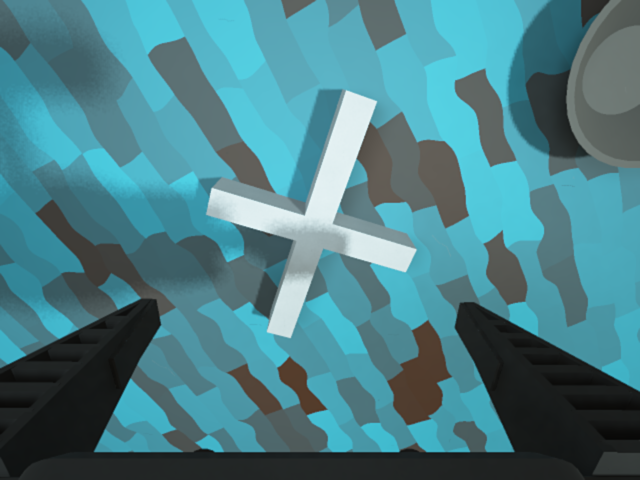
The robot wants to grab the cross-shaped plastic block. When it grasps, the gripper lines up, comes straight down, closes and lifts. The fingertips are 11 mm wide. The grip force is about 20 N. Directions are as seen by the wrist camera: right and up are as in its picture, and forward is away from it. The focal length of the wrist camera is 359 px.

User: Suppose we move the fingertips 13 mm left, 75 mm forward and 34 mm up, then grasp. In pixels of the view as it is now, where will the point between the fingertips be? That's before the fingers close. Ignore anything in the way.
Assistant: (291, 227)

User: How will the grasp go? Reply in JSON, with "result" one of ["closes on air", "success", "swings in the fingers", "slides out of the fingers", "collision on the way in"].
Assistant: {"result": "collision on the way in"}
